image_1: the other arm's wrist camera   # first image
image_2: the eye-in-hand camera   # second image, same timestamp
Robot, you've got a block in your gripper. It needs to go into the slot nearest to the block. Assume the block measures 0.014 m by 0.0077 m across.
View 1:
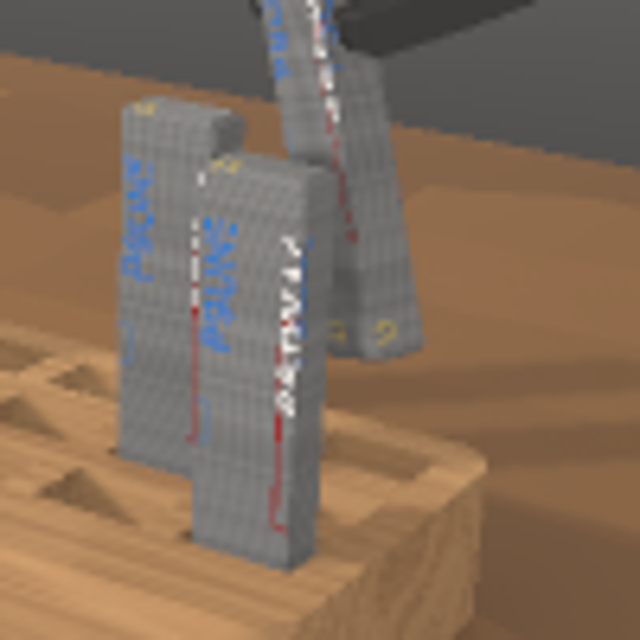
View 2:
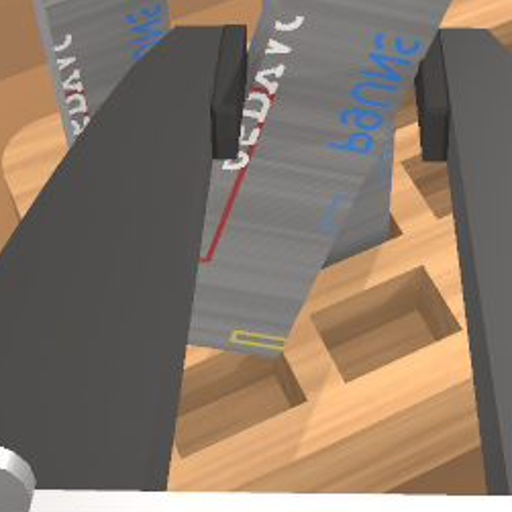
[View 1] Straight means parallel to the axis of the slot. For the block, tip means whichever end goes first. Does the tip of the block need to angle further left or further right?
Further left
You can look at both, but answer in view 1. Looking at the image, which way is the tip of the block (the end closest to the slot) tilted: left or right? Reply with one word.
right
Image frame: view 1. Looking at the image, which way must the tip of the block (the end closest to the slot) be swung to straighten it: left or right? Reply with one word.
left
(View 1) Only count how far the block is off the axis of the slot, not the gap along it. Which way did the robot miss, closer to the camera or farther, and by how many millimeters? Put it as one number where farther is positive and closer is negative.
-0.9 mm
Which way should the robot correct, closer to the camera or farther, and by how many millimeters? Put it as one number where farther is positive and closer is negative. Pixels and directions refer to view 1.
+0.9 mm
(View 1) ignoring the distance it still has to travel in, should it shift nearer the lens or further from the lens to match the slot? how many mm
further from the lens, 0.9 mm
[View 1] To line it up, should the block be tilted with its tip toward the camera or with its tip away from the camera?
Tilt it 10° with its tip away from the camera.
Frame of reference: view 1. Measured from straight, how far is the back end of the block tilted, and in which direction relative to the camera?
10°, away from the camera
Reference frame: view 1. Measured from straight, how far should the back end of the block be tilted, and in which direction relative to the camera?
10°, toward the camera
